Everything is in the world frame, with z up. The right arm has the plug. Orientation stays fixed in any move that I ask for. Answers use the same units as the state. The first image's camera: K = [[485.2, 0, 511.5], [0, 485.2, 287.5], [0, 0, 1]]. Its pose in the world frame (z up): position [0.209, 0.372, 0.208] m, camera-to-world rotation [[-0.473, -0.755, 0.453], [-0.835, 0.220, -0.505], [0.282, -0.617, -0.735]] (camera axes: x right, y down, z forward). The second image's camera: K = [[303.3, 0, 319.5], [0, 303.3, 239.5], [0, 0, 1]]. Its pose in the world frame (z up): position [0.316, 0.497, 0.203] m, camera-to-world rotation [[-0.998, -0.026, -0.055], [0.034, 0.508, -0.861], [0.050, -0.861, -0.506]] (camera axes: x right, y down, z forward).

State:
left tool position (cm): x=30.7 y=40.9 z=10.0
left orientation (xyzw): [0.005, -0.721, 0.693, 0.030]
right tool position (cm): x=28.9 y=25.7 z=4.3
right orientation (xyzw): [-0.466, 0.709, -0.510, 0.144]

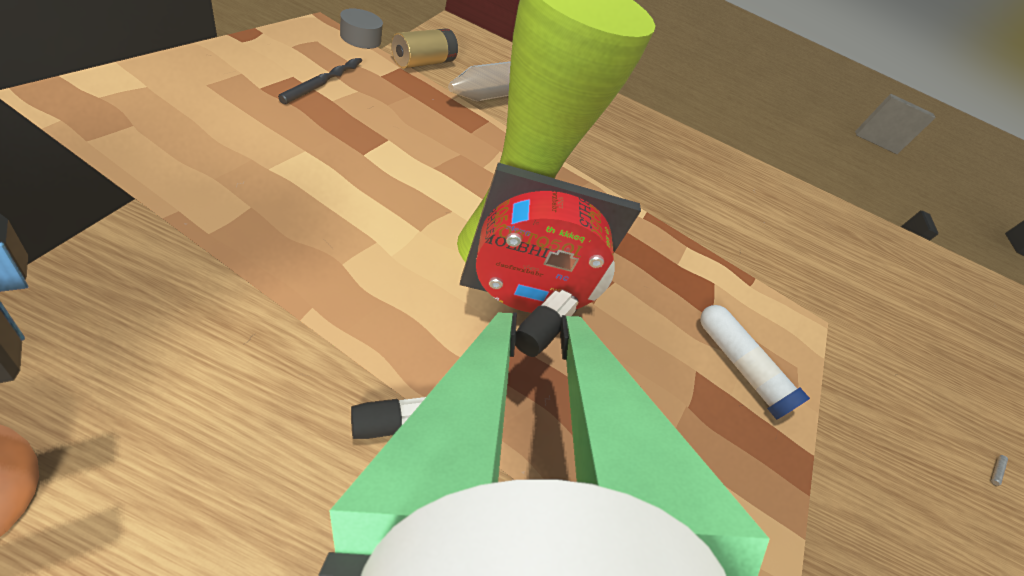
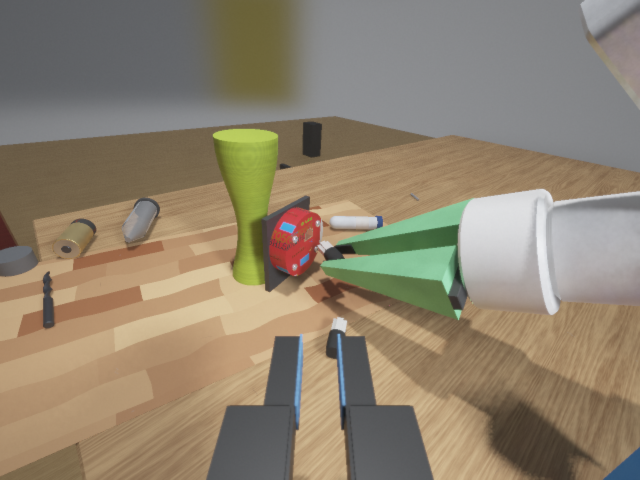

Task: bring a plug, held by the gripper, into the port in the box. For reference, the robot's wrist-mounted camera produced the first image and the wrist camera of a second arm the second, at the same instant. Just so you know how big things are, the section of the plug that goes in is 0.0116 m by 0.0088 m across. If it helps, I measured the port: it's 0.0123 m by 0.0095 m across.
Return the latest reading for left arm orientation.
[0.005, -0.721, 0.693, 0.030]
